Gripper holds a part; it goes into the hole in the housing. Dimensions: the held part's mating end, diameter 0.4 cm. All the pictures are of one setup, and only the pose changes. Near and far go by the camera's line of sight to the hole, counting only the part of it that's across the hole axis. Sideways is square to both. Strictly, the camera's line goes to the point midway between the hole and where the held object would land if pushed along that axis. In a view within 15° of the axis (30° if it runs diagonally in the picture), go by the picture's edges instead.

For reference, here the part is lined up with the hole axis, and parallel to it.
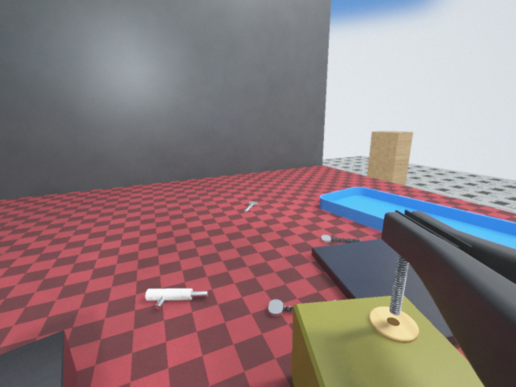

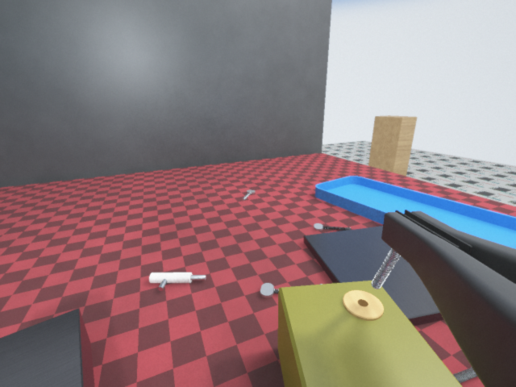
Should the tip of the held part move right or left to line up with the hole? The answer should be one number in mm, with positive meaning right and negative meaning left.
-4.0
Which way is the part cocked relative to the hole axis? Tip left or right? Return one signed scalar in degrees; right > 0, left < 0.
-11
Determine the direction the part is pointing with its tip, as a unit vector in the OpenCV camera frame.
[0.00, 0.75, 0.66]

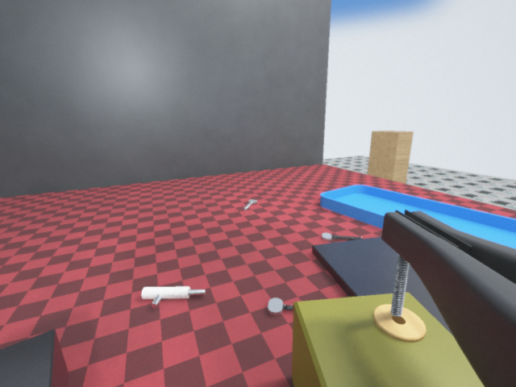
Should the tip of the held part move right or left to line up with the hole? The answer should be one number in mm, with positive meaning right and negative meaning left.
+1.2
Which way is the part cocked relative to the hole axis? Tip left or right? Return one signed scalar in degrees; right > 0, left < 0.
+1
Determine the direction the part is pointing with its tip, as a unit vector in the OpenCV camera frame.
[0.02, 0.97, 0.26]

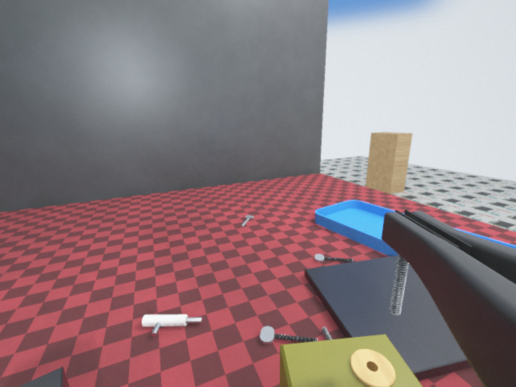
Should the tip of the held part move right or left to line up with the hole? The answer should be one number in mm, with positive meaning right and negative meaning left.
-4.9
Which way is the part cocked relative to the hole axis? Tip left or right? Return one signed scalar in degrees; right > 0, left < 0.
0
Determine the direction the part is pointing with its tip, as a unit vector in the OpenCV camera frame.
[0.02, 0.96, 0.28]

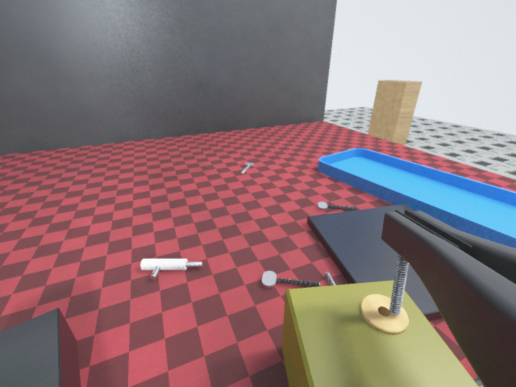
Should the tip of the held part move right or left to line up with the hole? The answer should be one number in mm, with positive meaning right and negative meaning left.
-3.4
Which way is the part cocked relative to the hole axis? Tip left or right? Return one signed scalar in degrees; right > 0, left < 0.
+7
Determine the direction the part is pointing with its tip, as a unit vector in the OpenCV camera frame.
[0.02, 0.96, 0.28]

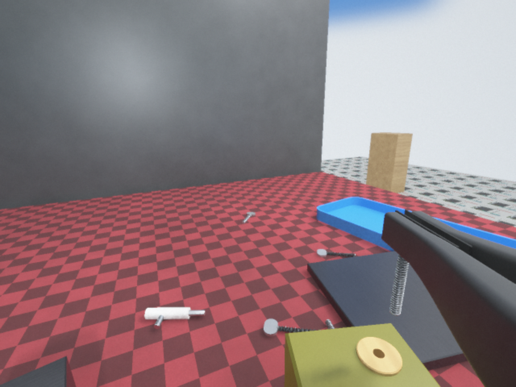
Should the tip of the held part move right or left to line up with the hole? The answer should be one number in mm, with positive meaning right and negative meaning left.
-3.3
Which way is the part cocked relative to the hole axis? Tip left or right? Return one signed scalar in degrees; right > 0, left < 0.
0
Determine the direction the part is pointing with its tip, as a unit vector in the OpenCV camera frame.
[0.02, 0.96, 0.28]

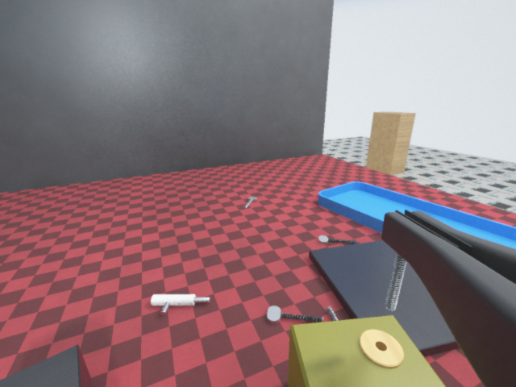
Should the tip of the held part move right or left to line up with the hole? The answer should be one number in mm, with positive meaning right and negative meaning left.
-0.1
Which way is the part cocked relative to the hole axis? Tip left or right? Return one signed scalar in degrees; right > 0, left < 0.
0
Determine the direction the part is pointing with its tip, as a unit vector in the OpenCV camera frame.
[0.01, 0.93, 0.36]

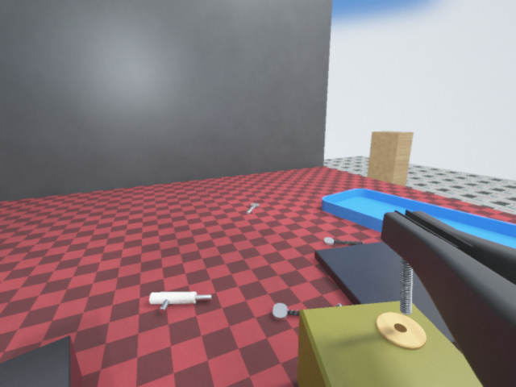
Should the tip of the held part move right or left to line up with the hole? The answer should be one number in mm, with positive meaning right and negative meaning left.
-0.8
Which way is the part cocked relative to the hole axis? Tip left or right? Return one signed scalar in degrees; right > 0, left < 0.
+6
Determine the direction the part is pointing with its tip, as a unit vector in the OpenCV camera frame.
[0.14, 0.95, 0.28]
